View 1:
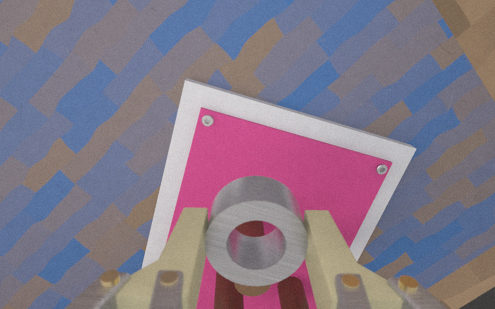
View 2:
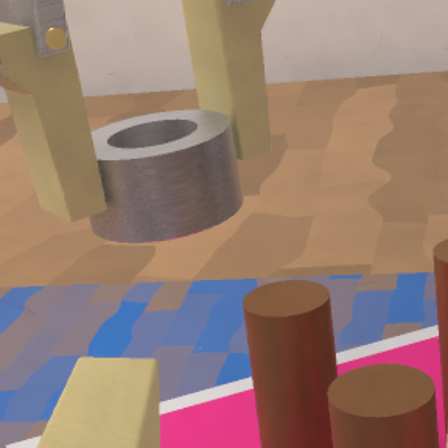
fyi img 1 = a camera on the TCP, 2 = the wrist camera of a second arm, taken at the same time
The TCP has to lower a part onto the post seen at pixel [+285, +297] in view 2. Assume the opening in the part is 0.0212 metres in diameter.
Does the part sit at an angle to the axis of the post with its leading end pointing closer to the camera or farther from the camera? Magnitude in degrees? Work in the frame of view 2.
Farther, 1.2°
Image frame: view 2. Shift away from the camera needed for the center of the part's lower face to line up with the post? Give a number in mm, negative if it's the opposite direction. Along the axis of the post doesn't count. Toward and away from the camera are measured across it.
-37
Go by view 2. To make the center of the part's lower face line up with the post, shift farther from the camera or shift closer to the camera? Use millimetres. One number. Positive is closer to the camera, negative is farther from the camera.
37
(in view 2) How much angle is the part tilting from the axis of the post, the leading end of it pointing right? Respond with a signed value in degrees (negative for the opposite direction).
2.3
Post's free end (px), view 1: [253, 282]
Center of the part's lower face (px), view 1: [255, 215]
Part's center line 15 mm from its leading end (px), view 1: [256, 237]
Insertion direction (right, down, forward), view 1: [-0.05, -0.37, 0.93]
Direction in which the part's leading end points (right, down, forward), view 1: [0.00, -0.37, 0.93]
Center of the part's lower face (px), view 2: [167, 212]
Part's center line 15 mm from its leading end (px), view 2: [156, 153]
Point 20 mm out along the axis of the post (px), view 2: [275, 207]
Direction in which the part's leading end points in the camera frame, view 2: [0.14, 0.93, 0.33]
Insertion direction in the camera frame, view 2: [0.11, 0.95, 0.30]
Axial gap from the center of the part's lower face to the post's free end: 9 mm
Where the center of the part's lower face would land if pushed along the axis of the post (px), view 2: [173, 249]
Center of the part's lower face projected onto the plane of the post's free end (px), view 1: [253, 203]
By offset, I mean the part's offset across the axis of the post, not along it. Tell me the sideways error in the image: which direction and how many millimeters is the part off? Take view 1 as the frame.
Right, 4 mm
